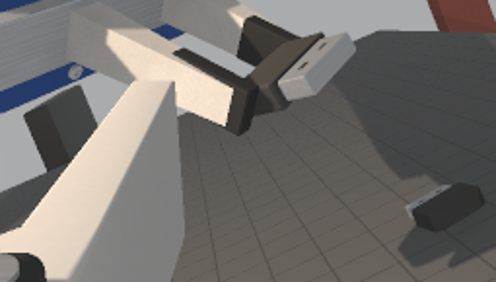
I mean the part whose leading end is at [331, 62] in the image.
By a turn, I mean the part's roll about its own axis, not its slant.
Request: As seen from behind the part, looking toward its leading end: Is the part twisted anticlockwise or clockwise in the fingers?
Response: clockwise
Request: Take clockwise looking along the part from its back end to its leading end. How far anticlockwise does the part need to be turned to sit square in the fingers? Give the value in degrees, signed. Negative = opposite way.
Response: 12
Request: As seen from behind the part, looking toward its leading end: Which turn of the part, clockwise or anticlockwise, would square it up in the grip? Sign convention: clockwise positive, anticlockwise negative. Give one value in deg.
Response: -12
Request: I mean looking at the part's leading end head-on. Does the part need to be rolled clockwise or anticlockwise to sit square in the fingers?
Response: clockwise
